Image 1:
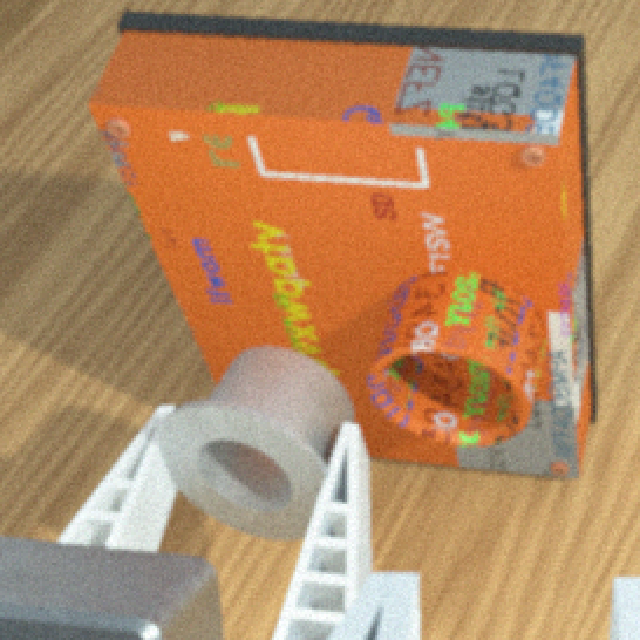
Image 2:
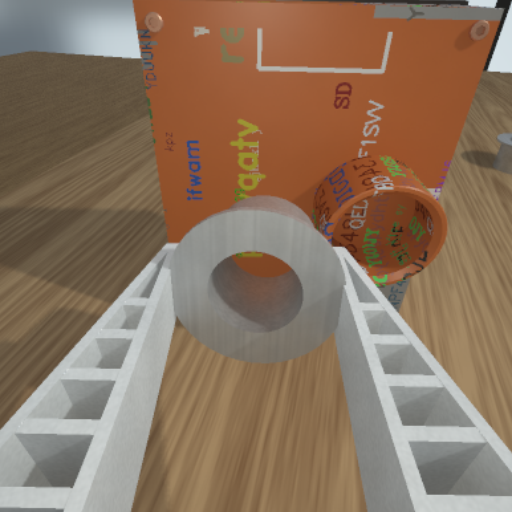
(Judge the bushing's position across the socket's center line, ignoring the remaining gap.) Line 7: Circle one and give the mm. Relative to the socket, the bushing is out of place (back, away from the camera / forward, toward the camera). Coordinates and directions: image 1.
Back, away from the camera, 12.1 mm
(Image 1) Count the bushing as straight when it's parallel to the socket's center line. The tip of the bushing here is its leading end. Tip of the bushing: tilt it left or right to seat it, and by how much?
Left by 9°
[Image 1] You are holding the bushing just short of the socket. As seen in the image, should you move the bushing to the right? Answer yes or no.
Yes
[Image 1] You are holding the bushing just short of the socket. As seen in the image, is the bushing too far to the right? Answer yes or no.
No
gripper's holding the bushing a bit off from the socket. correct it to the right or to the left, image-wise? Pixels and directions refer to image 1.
to the right
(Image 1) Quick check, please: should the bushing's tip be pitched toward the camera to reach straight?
Yes
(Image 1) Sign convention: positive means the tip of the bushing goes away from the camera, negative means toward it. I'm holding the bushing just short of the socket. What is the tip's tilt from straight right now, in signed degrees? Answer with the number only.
7
